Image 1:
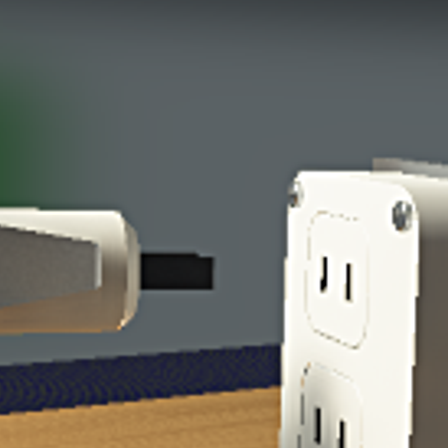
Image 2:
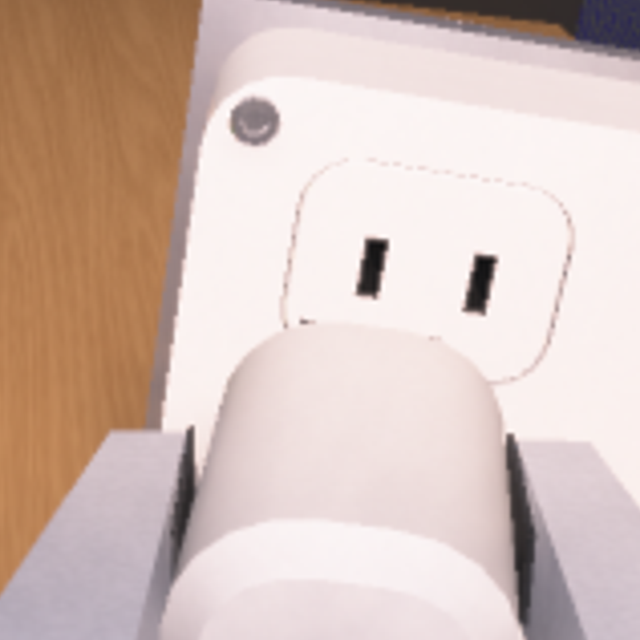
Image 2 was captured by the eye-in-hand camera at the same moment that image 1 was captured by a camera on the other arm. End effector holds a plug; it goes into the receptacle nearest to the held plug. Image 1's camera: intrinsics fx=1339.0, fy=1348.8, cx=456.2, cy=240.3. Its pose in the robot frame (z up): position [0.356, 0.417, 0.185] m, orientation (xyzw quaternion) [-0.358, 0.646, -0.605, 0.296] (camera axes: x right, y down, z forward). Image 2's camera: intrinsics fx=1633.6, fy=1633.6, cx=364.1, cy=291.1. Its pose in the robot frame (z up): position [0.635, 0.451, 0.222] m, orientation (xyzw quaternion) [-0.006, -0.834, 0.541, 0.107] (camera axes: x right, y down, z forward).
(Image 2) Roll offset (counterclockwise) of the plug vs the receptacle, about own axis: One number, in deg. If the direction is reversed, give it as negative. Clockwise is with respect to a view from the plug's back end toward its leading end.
2

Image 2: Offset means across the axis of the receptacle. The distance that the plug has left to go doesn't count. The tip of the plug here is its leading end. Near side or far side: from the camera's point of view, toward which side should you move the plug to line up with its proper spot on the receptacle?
Far side

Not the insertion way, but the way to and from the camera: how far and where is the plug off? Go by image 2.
2.9 mm too close to the camera

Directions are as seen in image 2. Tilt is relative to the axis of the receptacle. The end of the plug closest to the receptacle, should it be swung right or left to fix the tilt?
It should be swung left.

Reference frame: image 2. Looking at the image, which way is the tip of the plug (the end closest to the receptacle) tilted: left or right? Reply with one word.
right

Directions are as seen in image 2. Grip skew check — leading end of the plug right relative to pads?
Yes

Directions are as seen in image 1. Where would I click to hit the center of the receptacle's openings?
[336, 278]

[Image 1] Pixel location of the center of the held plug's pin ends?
[205, 270]

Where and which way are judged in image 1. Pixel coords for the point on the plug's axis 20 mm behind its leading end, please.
[104, 271]

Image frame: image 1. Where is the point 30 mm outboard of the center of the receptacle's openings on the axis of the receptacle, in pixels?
[194, 280]

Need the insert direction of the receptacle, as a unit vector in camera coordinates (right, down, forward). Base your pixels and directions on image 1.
[0.88, 0.00, 0.48]

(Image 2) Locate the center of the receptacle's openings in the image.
[426, 276]

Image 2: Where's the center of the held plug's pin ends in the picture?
[367, 354]

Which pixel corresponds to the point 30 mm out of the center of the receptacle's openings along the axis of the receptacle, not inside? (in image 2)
[442, 395]

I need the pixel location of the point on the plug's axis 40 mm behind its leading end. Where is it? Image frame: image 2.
[346, 573]

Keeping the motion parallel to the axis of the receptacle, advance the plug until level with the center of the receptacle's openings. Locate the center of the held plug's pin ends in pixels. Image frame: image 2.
[362, 259]

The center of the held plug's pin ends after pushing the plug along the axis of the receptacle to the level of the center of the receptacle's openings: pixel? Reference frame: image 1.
[321, 269]

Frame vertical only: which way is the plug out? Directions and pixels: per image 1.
Toward the top

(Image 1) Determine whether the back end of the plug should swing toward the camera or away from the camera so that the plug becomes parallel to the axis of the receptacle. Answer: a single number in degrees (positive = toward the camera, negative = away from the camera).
4

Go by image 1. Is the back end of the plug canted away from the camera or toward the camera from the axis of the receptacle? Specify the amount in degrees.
Away, 4°
